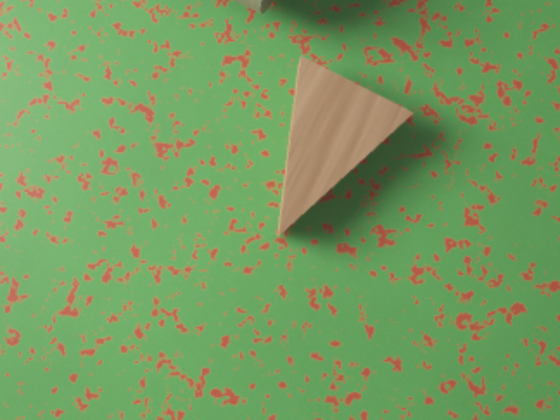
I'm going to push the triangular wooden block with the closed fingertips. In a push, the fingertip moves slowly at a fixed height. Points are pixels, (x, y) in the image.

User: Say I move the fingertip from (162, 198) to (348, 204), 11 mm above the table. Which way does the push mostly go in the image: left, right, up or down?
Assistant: right

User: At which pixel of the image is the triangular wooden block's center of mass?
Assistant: (328, 137)

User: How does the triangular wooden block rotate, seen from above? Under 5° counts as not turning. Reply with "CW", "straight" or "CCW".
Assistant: CCW
